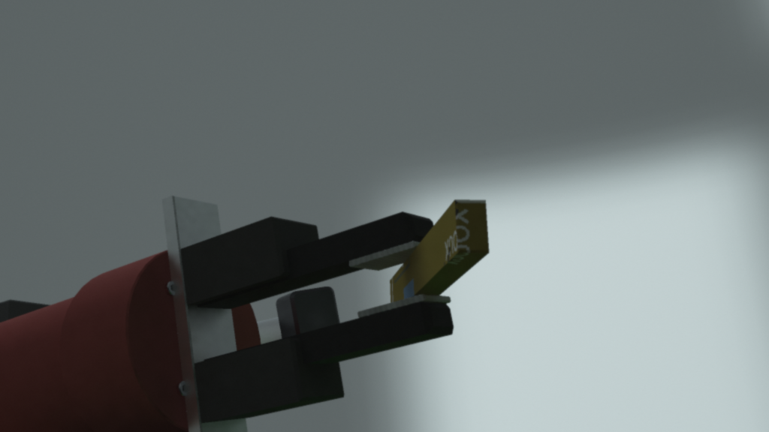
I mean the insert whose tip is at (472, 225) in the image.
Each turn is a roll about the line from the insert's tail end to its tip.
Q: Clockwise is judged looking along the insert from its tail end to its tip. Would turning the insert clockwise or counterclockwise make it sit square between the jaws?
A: clockwise
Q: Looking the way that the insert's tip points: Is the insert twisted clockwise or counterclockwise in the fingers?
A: counterclockwise
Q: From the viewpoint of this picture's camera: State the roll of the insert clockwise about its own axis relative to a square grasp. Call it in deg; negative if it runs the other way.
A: 8
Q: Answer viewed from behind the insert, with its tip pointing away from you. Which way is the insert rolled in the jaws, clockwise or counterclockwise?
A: counterclockwise
